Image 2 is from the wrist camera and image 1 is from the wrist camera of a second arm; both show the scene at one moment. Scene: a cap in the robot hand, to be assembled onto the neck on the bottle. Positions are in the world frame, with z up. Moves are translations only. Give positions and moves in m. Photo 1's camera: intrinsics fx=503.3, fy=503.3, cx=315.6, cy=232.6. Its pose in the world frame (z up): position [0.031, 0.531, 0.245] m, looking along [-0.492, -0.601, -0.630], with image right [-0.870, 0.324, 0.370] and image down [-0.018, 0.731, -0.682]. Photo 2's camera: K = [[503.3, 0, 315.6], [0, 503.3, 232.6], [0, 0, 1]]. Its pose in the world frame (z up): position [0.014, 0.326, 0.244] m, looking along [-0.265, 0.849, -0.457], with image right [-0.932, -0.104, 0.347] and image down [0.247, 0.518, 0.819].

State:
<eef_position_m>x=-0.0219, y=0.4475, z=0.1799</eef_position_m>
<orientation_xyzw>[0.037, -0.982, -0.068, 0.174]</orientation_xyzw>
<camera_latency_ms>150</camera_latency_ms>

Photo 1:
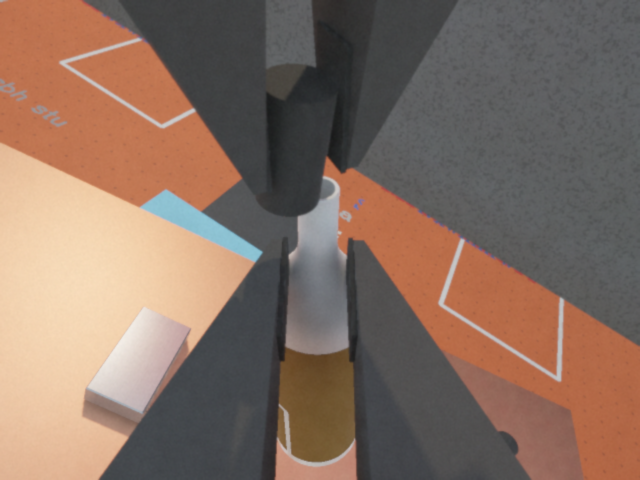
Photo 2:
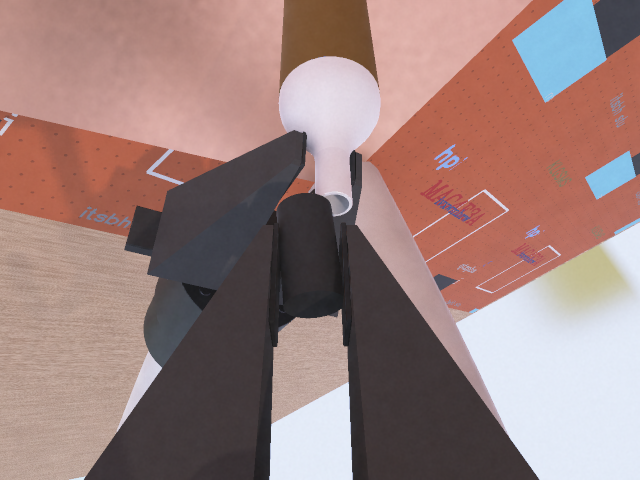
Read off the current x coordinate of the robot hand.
-0.0219 m

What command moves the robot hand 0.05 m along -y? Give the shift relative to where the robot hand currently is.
x=0.0000, y=-0.0500, z=0.0000
